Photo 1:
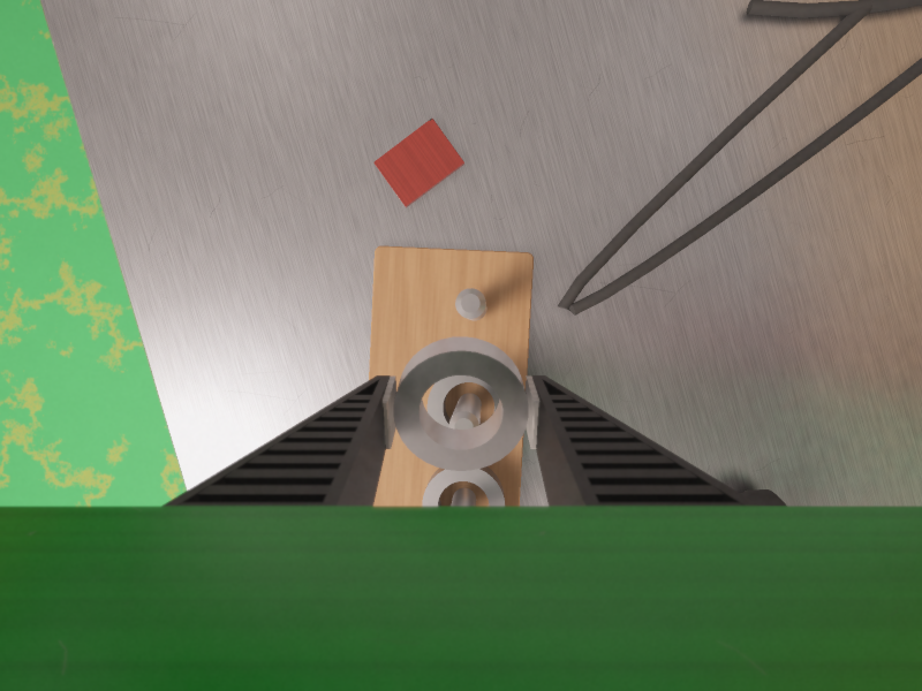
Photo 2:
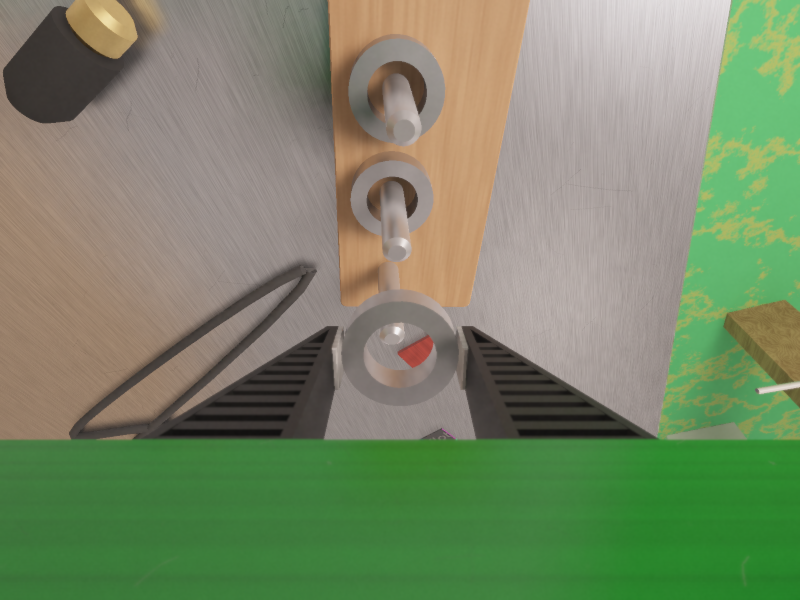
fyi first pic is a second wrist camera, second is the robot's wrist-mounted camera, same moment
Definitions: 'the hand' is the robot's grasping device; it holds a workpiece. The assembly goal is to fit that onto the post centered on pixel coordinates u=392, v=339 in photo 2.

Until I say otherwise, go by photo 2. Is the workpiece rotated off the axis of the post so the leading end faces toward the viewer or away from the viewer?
away
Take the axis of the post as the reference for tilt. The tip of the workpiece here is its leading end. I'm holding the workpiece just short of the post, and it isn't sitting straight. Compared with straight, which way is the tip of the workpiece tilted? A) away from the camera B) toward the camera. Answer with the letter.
A
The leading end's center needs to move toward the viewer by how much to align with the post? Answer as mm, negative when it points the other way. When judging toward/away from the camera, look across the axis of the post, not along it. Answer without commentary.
-26.8
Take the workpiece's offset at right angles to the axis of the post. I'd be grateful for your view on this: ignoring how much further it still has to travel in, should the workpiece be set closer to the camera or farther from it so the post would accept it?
farther
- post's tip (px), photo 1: [470, 303]
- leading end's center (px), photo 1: [461, 395]
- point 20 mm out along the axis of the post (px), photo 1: [467, 299]
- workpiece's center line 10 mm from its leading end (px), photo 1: [461, 412]
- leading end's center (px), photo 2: [399, 340]
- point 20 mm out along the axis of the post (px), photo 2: [394, 376]
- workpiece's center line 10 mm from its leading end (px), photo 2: [399, 355]
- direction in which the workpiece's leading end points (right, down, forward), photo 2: [0.00, -0.35, 0.94]
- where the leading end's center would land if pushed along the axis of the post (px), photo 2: [395, 286]
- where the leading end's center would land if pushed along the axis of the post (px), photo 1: [465, 383]
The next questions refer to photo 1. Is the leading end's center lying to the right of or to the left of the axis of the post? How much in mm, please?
left, 1.6 mm
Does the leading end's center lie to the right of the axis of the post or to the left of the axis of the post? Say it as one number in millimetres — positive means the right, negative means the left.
-1.6
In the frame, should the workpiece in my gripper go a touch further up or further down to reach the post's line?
up
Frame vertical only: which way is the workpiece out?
Toward the bottom
